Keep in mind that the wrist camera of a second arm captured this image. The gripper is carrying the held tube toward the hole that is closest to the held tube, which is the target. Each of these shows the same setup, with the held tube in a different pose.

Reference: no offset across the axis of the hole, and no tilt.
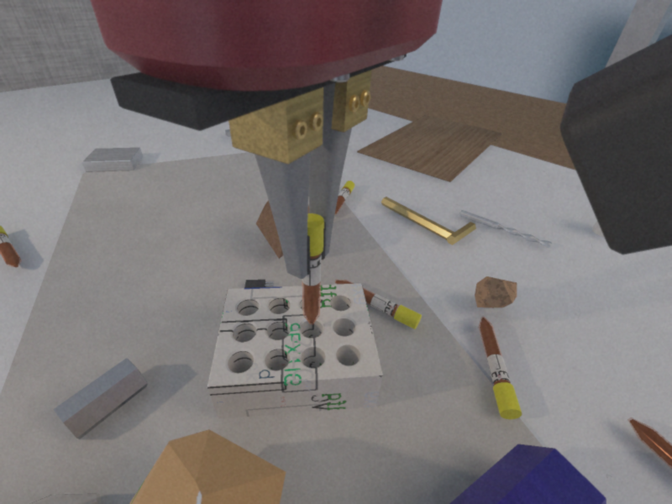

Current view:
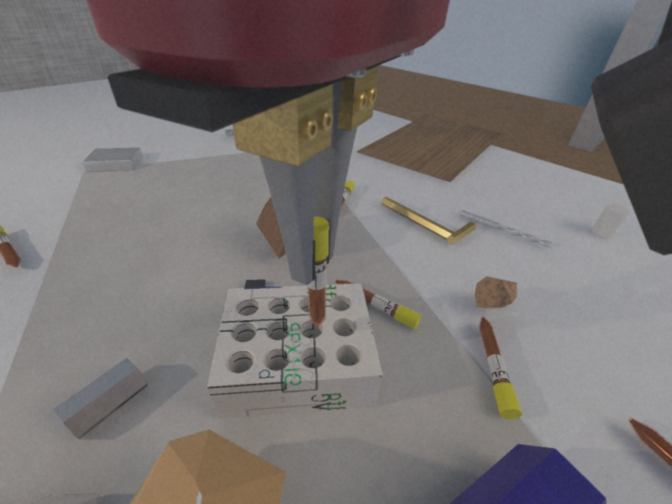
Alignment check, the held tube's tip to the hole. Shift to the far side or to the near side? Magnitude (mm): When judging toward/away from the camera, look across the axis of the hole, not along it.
far side, 3.3 mm

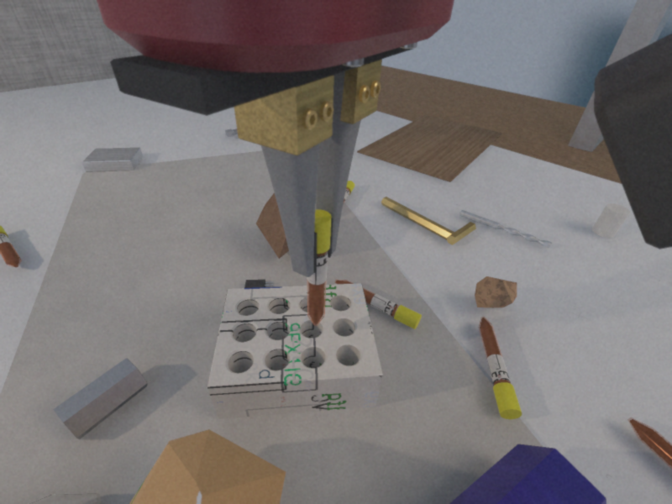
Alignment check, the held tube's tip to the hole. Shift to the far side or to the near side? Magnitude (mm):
far side, 3.8 mm

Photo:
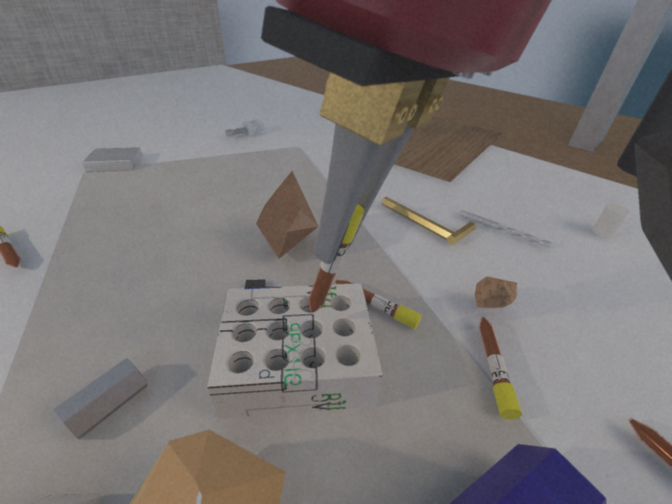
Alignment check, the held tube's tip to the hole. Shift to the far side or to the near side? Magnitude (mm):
near side, 1.9 mm

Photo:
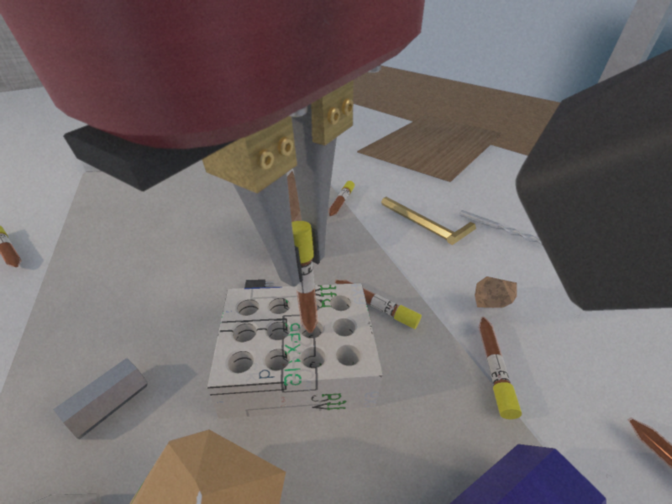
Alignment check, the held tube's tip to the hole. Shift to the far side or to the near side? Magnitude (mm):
far side, 3.0 mm

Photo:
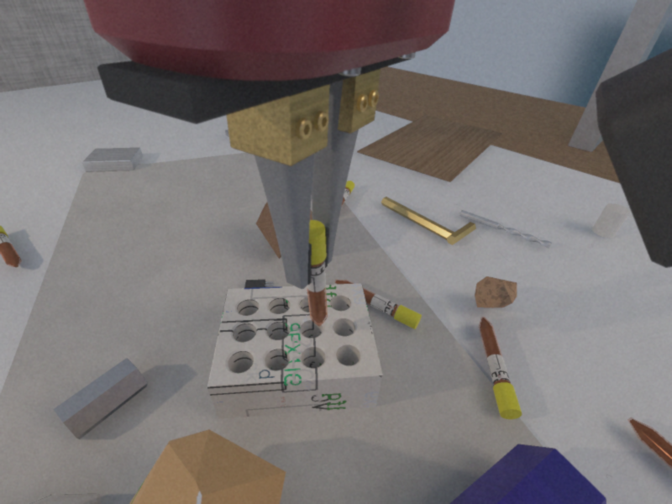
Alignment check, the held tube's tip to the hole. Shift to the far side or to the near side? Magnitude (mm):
far side, 2.8 mm

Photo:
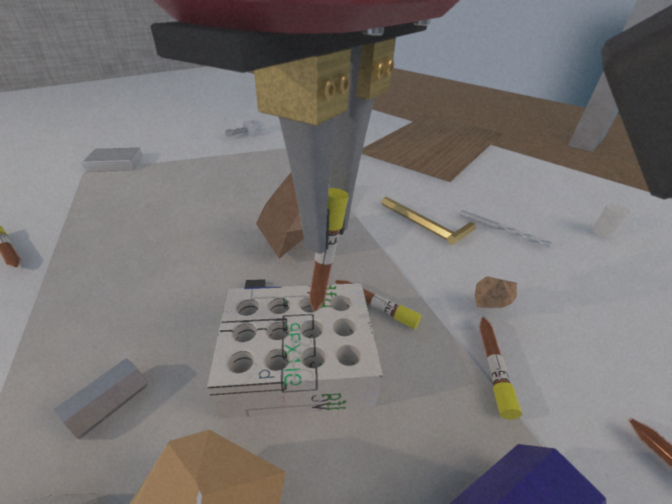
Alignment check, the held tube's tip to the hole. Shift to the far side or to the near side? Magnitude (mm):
near side, 0.7 mm

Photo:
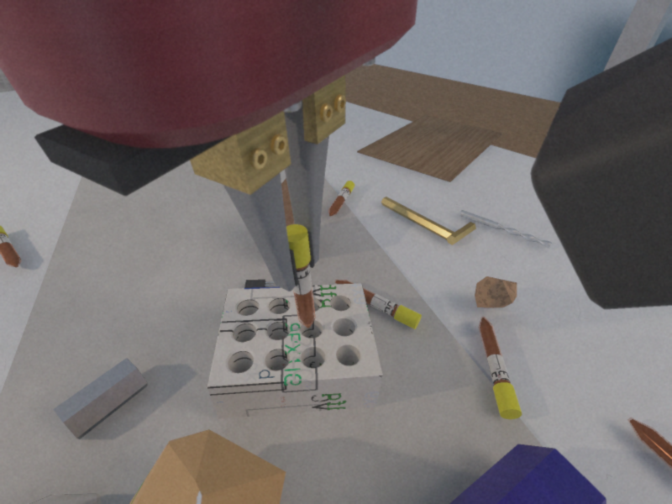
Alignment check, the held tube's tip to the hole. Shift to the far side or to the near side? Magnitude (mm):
far side, 1.4 mm
